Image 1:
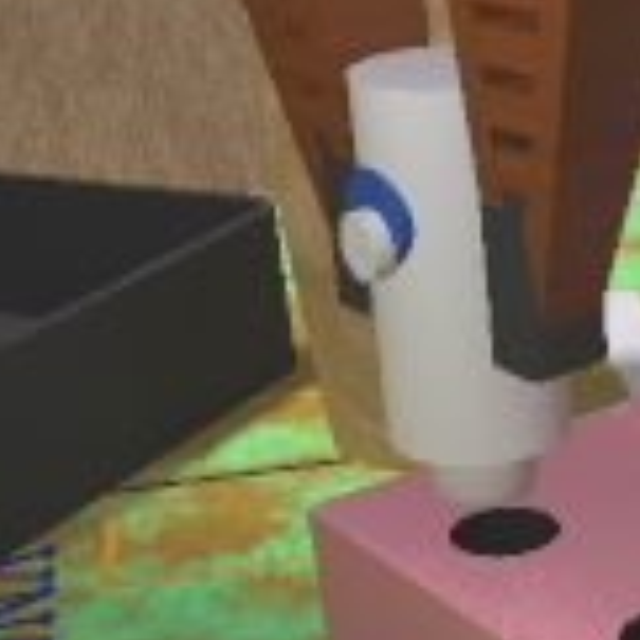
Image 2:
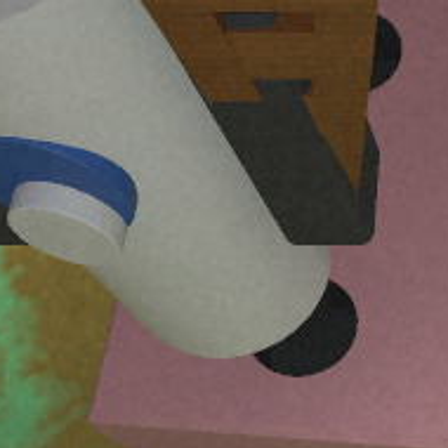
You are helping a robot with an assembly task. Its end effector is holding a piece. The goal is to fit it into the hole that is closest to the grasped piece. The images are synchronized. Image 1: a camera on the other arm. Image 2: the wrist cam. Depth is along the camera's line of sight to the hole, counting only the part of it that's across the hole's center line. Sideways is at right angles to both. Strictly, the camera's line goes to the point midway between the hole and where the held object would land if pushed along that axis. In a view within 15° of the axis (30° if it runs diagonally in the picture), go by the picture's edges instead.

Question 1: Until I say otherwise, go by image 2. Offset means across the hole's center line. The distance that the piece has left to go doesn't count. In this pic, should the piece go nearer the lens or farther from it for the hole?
Nearer
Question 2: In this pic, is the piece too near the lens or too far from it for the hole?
Too far
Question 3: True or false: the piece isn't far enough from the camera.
False
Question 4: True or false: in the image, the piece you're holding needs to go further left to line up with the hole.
False
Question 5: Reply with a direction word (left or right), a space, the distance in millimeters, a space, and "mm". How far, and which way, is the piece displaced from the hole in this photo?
left 2 mm
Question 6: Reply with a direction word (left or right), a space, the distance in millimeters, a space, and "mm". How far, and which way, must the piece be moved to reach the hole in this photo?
right 2 mm
